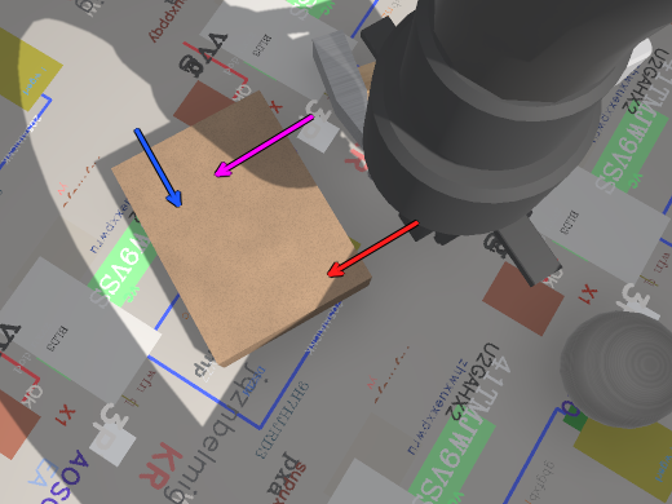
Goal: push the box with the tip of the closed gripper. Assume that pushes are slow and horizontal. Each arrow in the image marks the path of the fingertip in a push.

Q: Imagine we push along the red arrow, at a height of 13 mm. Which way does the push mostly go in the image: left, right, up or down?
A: left

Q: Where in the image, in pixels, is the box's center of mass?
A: [241, 228]

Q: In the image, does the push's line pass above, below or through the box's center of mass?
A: Below it

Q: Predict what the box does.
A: It slides, and turns clockwise by about 15° (seen from above).
